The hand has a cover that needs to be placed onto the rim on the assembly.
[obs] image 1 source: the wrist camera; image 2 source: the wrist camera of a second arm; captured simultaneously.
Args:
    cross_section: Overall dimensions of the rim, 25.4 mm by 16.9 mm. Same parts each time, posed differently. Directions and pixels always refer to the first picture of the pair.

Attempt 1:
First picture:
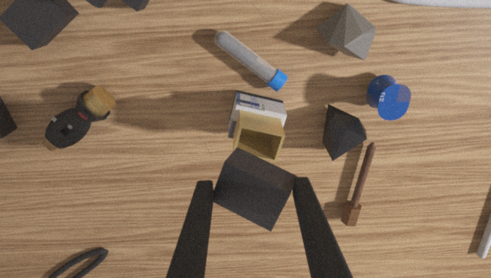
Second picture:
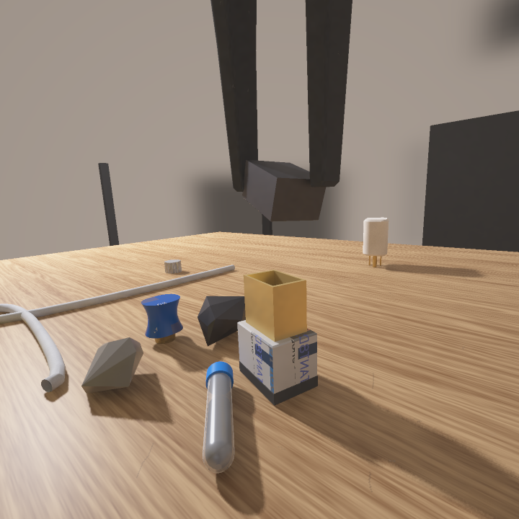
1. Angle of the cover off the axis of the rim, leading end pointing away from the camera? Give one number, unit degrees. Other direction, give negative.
6.0

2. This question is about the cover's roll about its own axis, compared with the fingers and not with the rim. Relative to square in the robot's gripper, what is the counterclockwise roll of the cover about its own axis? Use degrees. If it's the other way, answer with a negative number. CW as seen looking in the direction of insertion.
-22.3

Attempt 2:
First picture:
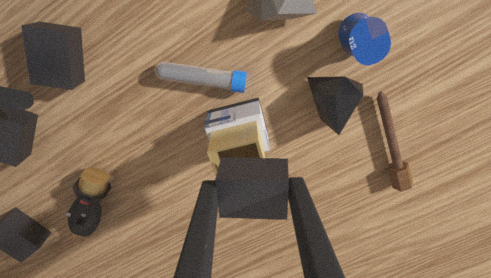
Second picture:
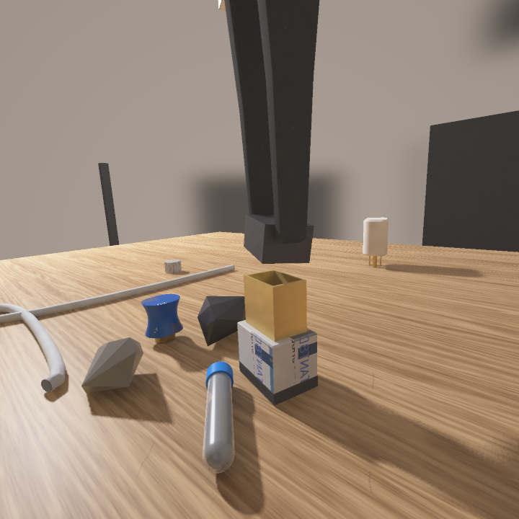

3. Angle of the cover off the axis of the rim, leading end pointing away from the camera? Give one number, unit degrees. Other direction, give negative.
-5.2

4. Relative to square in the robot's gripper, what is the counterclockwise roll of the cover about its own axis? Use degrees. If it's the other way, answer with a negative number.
0.3
